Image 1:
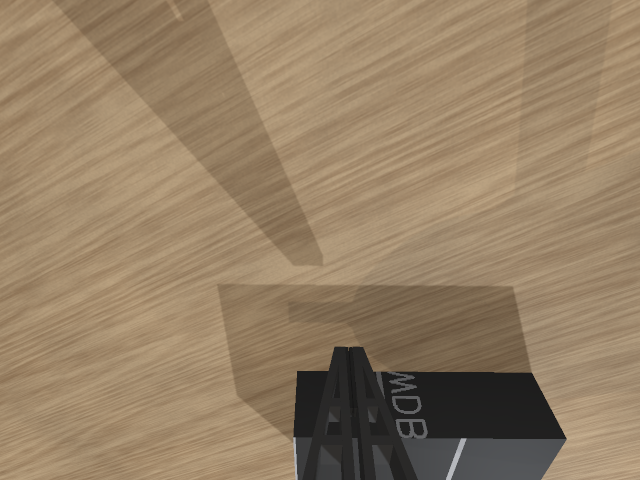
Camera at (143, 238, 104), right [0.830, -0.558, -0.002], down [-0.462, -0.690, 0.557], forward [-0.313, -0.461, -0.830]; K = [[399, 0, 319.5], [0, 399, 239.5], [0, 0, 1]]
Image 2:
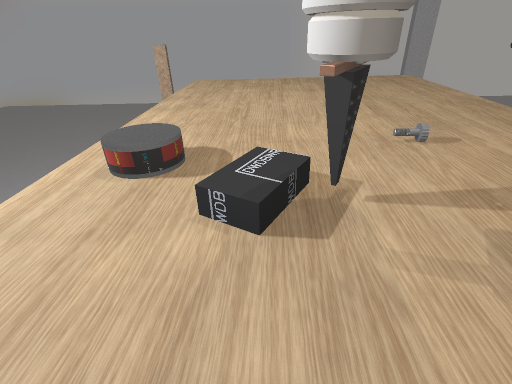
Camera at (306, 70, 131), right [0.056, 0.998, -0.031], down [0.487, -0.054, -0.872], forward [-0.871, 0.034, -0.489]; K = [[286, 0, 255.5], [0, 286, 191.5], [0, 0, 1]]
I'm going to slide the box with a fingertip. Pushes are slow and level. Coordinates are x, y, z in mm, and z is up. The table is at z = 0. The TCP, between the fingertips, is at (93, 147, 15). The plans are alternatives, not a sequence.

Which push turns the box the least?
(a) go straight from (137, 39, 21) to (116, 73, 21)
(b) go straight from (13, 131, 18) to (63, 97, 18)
(b)
